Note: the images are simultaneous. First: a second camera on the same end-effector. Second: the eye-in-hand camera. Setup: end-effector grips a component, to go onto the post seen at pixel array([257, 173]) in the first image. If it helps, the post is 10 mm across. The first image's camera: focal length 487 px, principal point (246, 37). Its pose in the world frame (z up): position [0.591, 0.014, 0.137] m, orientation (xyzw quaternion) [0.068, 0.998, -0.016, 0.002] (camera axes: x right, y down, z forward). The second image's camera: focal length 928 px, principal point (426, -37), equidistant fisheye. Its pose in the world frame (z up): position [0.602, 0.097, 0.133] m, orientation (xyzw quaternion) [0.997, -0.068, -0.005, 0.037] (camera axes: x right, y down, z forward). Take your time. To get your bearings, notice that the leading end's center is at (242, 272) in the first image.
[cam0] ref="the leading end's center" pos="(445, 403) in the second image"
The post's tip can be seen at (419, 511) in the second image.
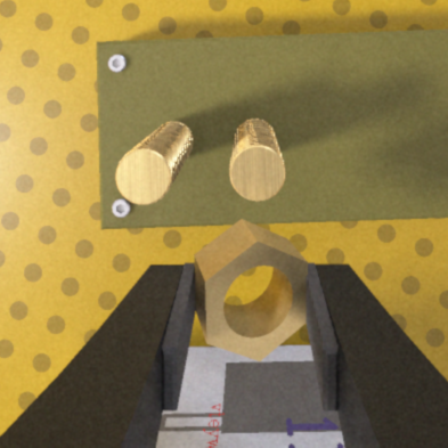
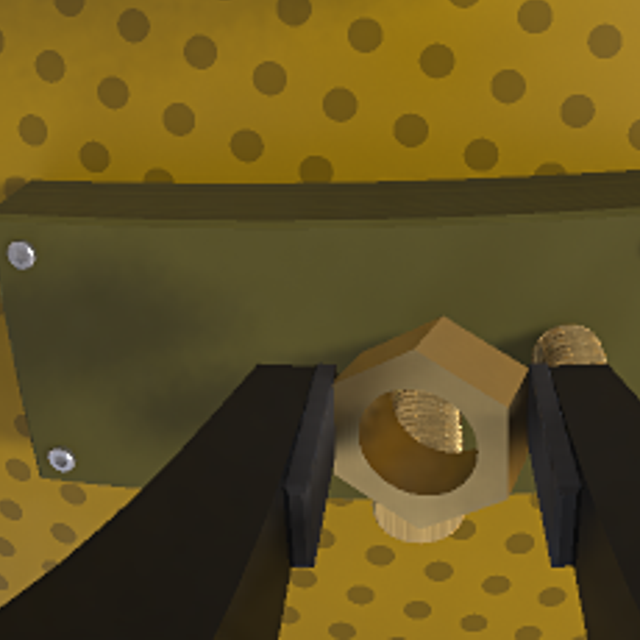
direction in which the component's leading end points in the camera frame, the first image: [-0.30, -0.04, 0.95]
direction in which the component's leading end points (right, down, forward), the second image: [0.31, 0.00, 0.95]
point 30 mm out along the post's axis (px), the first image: (262, 240)
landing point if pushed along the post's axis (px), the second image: (445, 388)
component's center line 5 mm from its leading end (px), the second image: (429, 426)
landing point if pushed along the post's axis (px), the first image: (242, 265)

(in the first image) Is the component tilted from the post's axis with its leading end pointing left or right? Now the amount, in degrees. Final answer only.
left, 18°

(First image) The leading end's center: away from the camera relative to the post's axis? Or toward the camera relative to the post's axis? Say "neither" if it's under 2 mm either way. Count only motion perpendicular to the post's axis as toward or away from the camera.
away

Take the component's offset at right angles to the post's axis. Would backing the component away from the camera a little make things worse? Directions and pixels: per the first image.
Yes
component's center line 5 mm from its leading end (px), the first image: (251, 289)

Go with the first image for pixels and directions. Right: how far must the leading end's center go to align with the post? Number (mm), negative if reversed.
+2.7

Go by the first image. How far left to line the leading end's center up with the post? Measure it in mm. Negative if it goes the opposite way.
-2.7
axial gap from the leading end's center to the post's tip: 2.8 mm

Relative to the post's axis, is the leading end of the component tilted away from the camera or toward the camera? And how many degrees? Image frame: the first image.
toward, 5°

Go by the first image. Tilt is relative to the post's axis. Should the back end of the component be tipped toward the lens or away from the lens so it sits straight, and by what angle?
Toward the lens, 5°
